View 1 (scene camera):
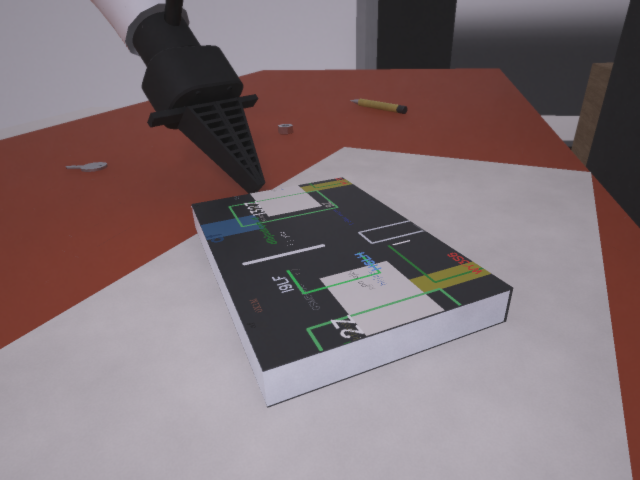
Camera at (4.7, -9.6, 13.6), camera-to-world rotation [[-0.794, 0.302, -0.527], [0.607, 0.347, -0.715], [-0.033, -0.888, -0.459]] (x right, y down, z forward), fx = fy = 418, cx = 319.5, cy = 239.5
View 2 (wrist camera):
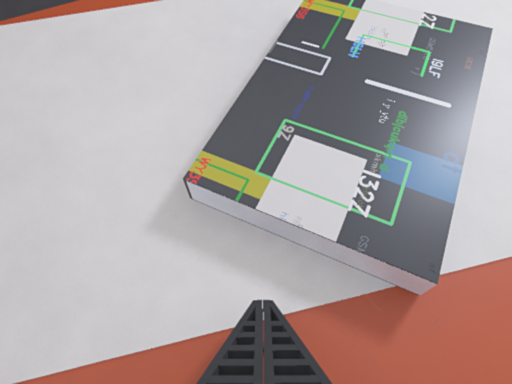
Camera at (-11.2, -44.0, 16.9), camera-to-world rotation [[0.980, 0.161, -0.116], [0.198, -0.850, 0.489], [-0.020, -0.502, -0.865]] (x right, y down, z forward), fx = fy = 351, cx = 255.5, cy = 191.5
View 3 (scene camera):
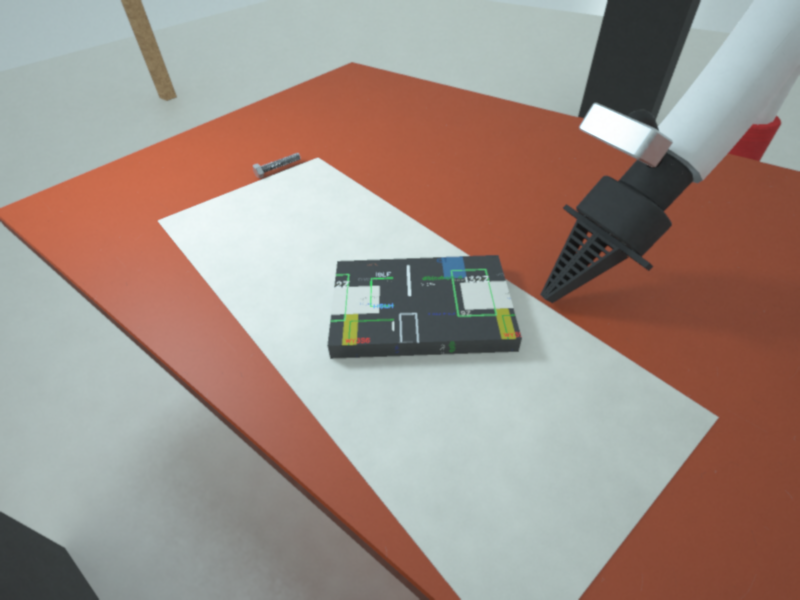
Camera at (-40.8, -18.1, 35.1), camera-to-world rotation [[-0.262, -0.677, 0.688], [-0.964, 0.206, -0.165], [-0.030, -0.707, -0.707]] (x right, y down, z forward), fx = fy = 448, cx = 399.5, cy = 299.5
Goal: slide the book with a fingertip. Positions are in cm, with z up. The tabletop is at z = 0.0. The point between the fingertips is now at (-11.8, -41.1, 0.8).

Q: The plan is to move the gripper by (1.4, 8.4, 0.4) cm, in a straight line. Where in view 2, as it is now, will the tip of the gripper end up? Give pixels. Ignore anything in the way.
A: (317, 162)

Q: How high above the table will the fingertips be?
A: 1.2 cm

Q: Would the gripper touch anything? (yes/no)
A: yes
